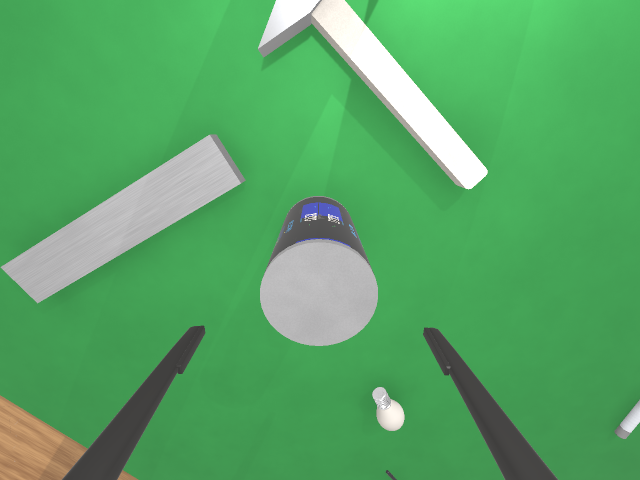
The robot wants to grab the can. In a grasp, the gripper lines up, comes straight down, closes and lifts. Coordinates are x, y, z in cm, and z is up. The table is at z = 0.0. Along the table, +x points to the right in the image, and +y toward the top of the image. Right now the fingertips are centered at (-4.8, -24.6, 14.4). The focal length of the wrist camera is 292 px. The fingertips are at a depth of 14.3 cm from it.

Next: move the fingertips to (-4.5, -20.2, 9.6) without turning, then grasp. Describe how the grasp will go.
The fingers miss it, and close on air.
